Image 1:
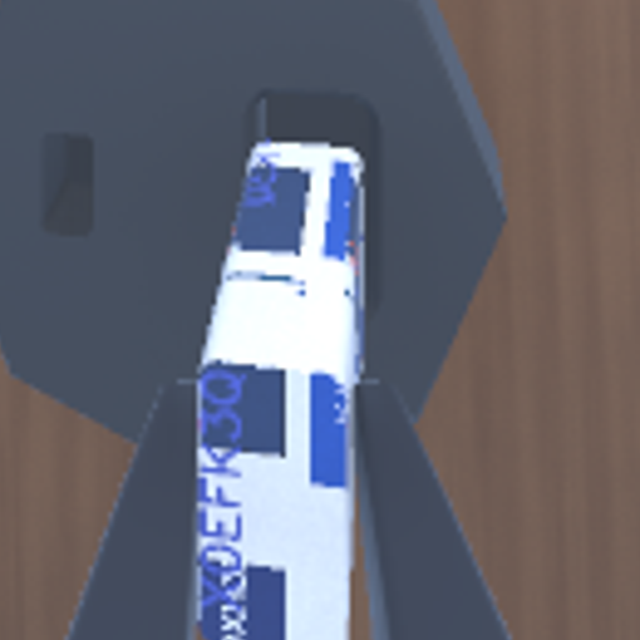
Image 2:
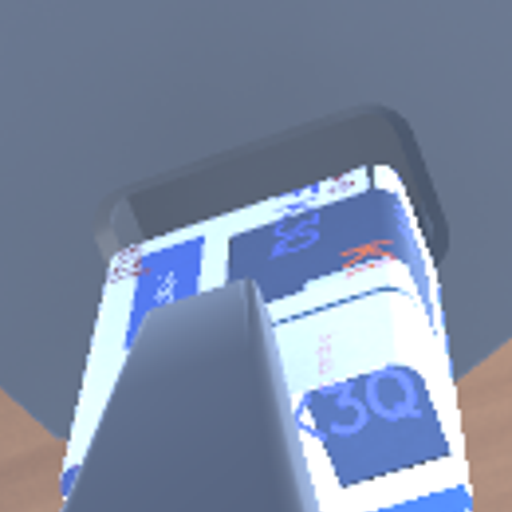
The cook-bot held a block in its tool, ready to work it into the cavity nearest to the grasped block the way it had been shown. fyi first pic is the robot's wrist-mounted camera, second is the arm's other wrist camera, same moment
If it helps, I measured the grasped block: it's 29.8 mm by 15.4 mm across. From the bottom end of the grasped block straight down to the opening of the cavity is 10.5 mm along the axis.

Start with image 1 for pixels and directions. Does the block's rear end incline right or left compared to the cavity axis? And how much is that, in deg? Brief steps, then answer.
Leading end at (305, 251)
30 mm back along its center line: (282, 431)
If it were straight, that would be at (282, 431)
The difference has a component of 0.1 px right
At about 9.1 px/mm, that's 0.1 / 9.1 = 0.0 mm
Its rear end leans asin(0.0 / 30) = 0° that way
Answer: 0°
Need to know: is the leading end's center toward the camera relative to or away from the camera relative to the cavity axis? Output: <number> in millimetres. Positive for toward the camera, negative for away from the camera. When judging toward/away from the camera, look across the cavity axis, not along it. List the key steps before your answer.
Image 1: leading end at (305, 251), cavity at (312, 207)
Image 2: leading end at (273, 275), cavity at (270, 233)
Let g be the gap along the axis, d the offset away from image 1's camera, and s the offset to the right in image 1
s ≈ 0.0 mm
In image 1 it looks 5.3 mm out along the axis: 0.54 g + 0.84 d = 5.3
In image 2 it looks 0.4 mm across the axis (right is positive): -0.97 d + 0.26 s = 0.4
Solving: g = 10.5 mm, d = -0.4 mm
Answer: 0.4
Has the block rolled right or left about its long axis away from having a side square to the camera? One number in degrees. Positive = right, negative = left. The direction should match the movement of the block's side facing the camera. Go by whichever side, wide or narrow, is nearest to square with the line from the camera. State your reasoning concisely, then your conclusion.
Across its leading end, its midline runs from (250, 246) to (361, 257)
Square to the camera, that would run from (251, 239) to (361, 264)
So it's rolled about 7° left
Answer: -7
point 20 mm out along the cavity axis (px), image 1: (299, 303)
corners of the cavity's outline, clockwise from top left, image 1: (255, 97), (368, 106), (368, 318), (255, 306)
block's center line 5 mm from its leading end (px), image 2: (272, 298)
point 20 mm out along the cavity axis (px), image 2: (267, 320)
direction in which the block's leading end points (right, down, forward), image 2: [0.05, -0.39, 0.92]
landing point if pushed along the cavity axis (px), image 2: (274, 232)
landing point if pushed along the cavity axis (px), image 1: (312, 204)
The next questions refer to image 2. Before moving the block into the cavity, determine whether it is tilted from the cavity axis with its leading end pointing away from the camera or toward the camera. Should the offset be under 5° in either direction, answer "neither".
neither
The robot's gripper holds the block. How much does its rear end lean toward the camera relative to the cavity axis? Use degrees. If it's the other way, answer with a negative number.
0
